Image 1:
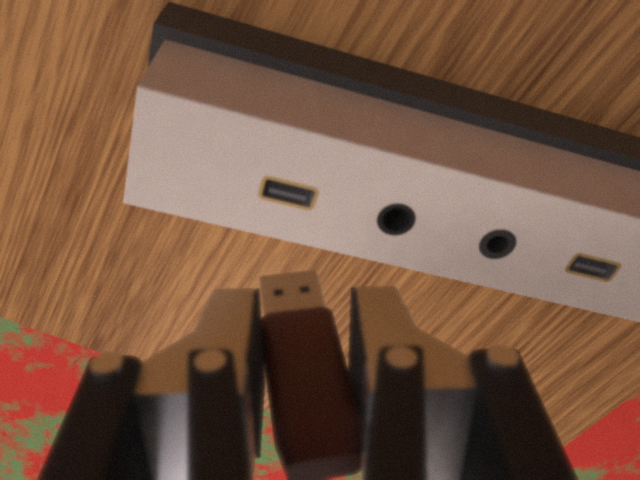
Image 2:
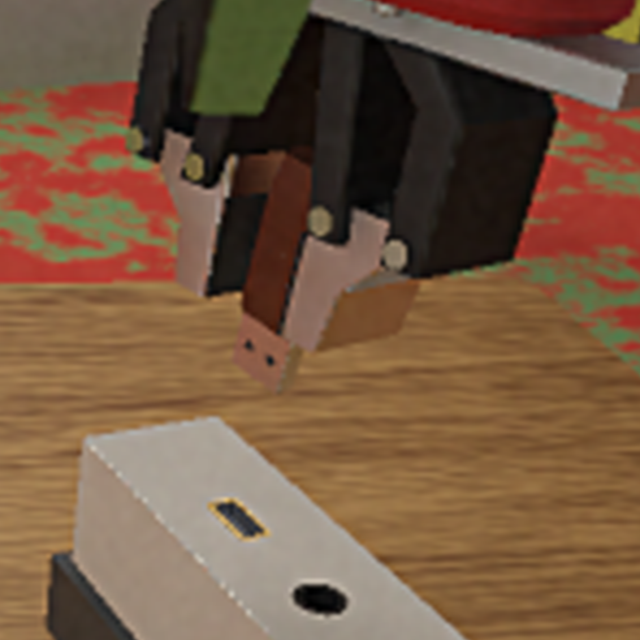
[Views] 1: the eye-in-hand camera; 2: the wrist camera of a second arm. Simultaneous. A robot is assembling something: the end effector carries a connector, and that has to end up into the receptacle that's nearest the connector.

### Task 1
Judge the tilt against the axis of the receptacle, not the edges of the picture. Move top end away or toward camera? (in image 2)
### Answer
away

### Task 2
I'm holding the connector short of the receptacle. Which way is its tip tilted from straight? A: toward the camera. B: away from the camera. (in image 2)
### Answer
B

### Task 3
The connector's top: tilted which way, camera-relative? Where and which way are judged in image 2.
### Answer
Toward the camera.

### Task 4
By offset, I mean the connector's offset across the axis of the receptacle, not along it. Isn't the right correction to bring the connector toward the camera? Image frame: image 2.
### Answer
No

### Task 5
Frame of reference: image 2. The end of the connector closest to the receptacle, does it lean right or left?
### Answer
It leans left.

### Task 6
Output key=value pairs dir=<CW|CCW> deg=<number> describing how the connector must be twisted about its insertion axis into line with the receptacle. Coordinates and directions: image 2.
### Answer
dir=CW deg=16

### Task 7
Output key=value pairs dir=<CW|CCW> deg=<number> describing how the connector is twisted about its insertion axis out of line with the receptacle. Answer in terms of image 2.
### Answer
dir=CCW deg=16
